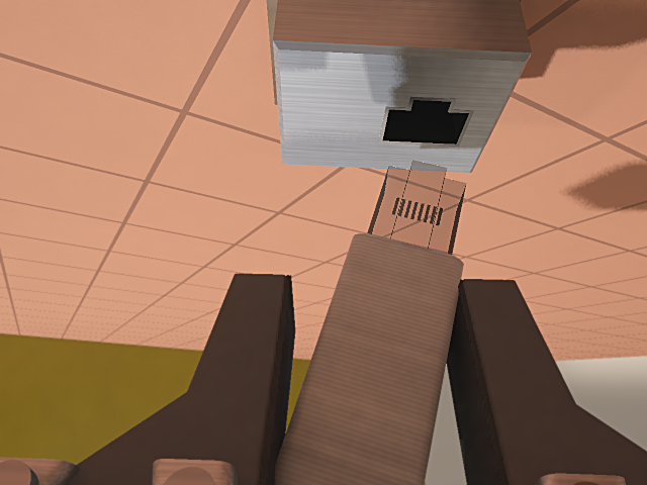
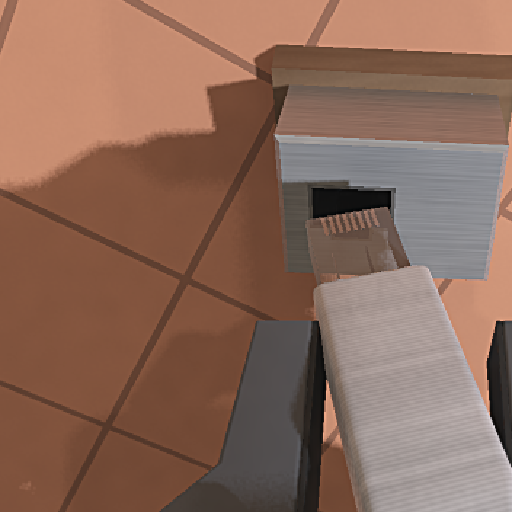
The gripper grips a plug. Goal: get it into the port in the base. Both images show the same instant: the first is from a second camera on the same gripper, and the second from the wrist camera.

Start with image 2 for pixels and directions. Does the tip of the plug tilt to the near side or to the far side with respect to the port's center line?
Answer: near side
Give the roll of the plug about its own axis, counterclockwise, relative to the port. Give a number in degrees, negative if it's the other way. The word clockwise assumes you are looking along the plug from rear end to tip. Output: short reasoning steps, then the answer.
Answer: Across its tip, its midline runs from (307, 236) to (387, 222)
Matched to the port, that would run from (307, 235) to (387, 224)
So it's rolled about 3° counterclockwise
Answer: 3
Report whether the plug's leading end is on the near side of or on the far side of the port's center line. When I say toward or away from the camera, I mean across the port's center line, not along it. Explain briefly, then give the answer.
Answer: Image 2: tip at (347, 229), port at (351, 208)
Image 1: tip at (423, 187), port at (424, 127)
Let g be the gap along the axis, d the offset away from image 2's camera, and s the offset to the right in image 2
s ≈ -0.2 mm
In image 2 it looks 3.1 mm out along the axis: 0.58 g + 0.82 d = 3.1
In image 1 it looks 8.9 mm out along the axis: 0.75 g - 0.62 d - 0.23 s = 8.9
Solving: g = 9.4 mm, d = -2.9 mm
Answer: near side
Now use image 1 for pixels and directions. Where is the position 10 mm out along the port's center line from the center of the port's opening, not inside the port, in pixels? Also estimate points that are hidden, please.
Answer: (428, 179)
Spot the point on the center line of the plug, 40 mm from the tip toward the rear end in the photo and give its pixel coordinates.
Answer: (354, 453)
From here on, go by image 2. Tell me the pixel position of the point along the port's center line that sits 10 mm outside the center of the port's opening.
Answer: (347, 248)
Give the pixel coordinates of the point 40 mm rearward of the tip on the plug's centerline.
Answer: (427, 482)
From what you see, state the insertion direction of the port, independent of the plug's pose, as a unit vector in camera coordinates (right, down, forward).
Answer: [0.00, -0.62, 0.79]
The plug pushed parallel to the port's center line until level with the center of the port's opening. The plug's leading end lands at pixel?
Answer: (351, 192)
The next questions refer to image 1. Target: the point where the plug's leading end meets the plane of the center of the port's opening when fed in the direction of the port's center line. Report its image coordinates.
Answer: (420, 139)
